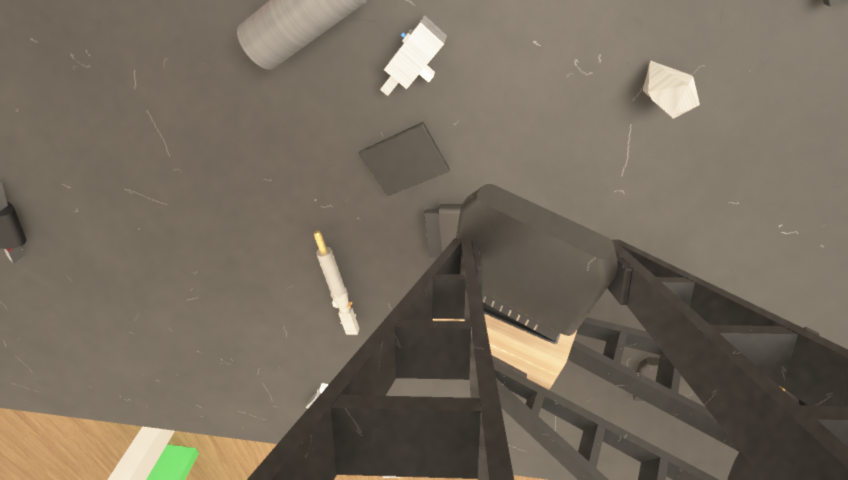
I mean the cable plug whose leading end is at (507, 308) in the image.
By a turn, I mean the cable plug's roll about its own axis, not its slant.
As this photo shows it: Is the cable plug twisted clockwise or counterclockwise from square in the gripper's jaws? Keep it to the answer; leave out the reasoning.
Clockwise
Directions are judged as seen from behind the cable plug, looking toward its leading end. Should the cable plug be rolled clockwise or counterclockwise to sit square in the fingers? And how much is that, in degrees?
30° counterclockwise
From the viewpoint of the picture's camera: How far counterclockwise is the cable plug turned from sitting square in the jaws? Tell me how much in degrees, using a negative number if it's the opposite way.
-30
